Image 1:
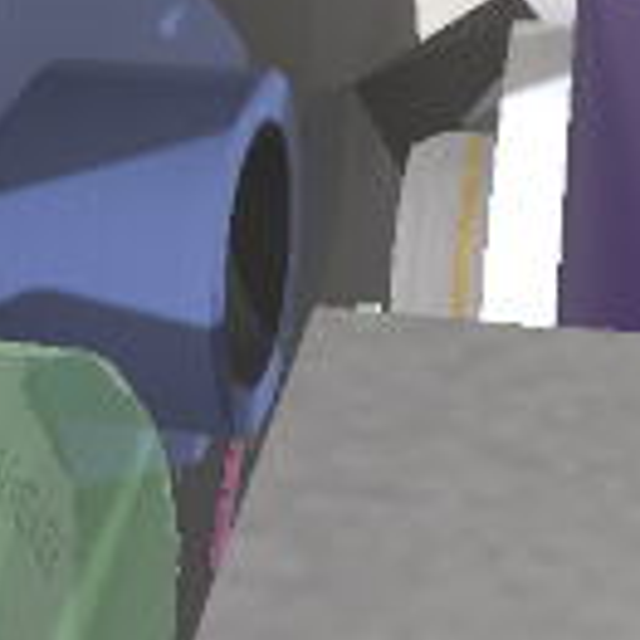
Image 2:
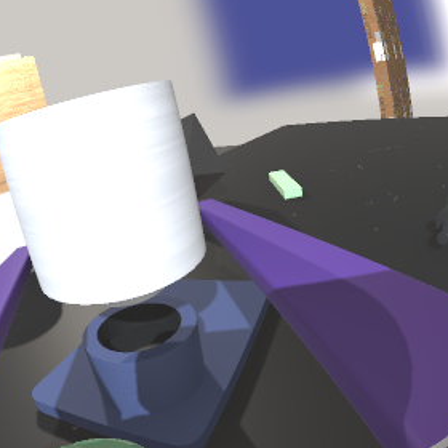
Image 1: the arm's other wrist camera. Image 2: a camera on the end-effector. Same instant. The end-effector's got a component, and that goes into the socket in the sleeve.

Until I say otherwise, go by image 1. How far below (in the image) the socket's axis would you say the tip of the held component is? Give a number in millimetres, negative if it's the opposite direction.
0.0
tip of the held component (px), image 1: (405, 266)
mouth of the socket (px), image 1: (261, 254)
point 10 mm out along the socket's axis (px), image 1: (344, 261)
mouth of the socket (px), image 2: (138, 325)
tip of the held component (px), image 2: (128, 286)
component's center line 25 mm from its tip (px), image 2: (111, 219)
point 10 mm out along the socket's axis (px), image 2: (132, 303)
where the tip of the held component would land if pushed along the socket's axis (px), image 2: (138, 325)
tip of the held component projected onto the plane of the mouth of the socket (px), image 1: (261, 254)
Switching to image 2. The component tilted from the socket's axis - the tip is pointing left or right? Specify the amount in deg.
0.2° left
